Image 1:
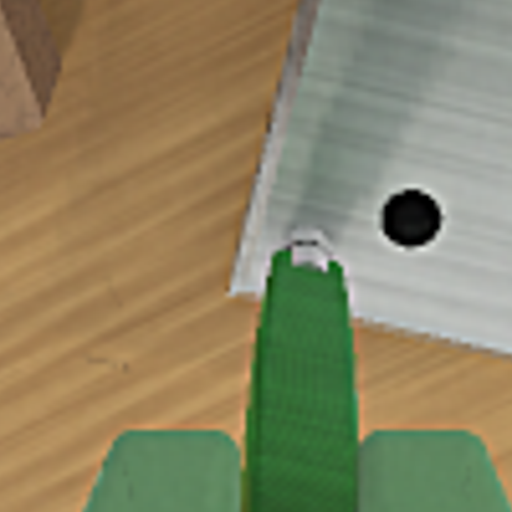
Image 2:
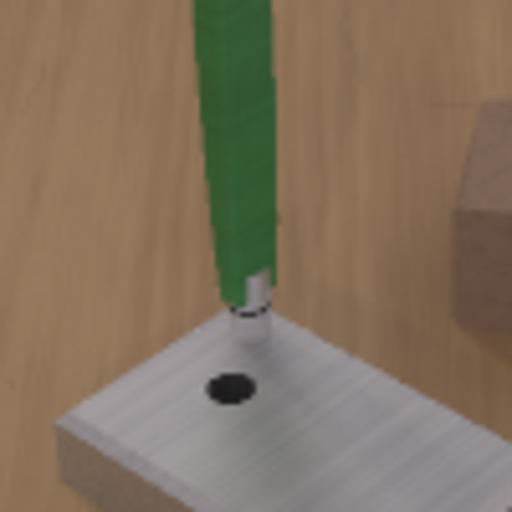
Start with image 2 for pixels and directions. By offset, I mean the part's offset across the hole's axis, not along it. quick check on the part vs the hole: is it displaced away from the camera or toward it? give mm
away from the camera, 8 mm

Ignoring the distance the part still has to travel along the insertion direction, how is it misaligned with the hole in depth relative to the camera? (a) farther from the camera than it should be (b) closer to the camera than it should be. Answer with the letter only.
a

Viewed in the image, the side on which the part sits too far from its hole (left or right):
Right

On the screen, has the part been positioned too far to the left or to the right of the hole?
It has been positioned too far to the right.

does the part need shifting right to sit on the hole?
no
